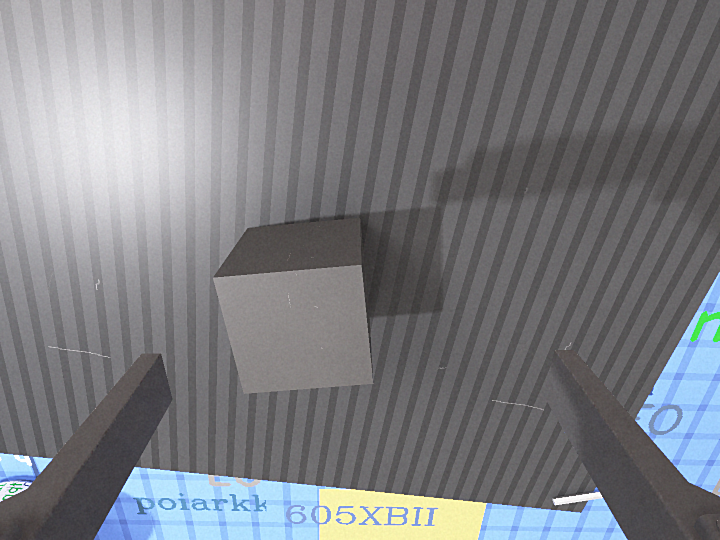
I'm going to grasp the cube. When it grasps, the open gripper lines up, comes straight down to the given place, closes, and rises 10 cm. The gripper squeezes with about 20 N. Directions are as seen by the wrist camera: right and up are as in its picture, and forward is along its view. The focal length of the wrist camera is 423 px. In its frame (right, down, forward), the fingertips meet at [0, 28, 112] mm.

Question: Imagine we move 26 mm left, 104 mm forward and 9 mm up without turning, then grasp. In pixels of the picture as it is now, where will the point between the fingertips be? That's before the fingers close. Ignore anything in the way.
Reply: [309, 307]

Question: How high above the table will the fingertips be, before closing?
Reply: 40 mm

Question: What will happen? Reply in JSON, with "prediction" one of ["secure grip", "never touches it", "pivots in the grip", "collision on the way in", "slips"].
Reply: {"prediction": "secure grip"}

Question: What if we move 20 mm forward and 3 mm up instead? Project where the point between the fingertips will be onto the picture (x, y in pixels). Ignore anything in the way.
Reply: [358, 349]
